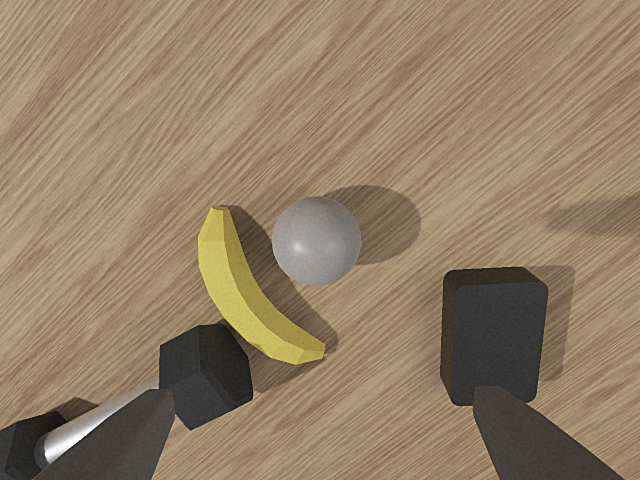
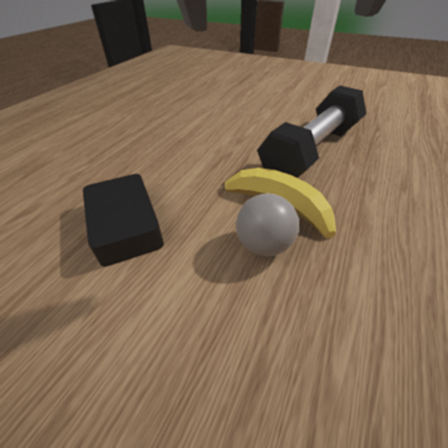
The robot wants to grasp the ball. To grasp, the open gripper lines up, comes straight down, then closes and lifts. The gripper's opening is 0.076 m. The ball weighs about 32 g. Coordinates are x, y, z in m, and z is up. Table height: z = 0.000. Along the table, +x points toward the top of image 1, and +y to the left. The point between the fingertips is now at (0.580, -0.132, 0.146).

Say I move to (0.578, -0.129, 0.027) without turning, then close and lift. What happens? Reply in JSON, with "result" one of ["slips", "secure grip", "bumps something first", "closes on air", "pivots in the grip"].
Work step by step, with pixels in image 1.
Open fingertips: (244, 254) and (390, 253)
Their height above the table: 0.027 m
Way in: clear.
The fingers overlap it by 0.019 m from their tips.
Width at the pads: 0.044 m
Once gripped, the pads press on it about 15° from head-on.
Weight: about 32 g
Center of mass: (316, 241), 0.006 m horizontally from the middle of where it's gripped
The pads can hold that.
Answer: {"result": "secure grip"}

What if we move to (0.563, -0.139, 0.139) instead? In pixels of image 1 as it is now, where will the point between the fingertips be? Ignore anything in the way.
(348, 436)

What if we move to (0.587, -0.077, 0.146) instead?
(104, 378)

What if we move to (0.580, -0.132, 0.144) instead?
(323, 396)
